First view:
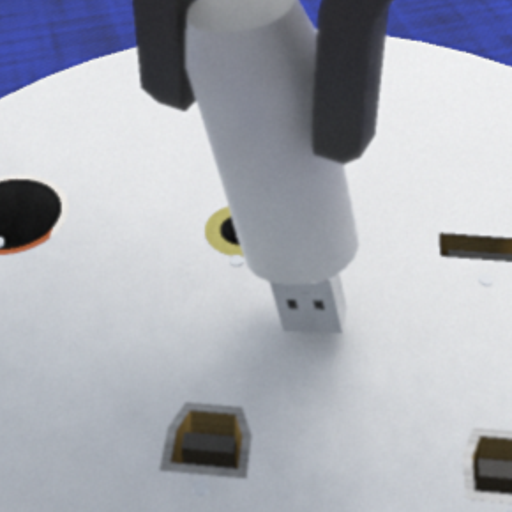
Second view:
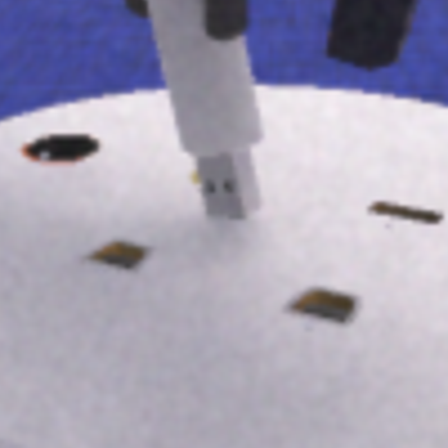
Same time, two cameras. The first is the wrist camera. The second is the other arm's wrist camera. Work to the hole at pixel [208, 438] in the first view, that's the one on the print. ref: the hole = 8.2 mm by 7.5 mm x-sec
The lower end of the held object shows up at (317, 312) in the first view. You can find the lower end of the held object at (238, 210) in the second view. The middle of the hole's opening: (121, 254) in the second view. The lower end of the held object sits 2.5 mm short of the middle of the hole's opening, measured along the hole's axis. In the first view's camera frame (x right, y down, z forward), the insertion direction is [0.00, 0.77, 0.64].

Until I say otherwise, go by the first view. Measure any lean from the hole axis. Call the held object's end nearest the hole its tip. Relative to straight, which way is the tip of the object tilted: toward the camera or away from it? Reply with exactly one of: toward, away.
toward
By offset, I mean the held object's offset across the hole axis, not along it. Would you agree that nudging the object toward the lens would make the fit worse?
No
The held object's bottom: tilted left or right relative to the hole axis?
right
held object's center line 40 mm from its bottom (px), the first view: (256, 68)
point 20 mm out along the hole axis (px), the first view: (202, 333)
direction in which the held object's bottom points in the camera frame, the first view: [0.21, 0.78, 0.60]
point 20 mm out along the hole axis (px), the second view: (114, 141)
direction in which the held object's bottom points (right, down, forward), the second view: [0.23, 0.97, 0.10]
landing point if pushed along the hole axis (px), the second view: (238, 224)
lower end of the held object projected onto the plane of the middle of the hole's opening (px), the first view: (316, 323)
